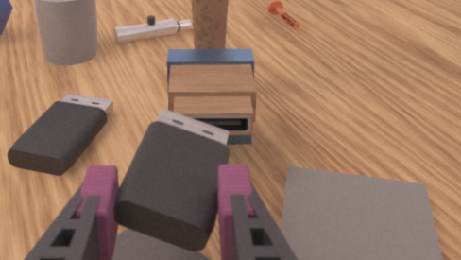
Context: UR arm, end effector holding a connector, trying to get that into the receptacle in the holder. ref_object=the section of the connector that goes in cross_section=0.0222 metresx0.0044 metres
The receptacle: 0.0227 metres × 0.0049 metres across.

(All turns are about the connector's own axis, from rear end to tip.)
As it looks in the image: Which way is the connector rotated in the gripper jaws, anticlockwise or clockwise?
clockwise

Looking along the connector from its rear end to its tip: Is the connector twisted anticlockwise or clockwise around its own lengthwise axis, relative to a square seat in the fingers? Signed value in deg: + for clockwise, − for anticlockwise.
16.5
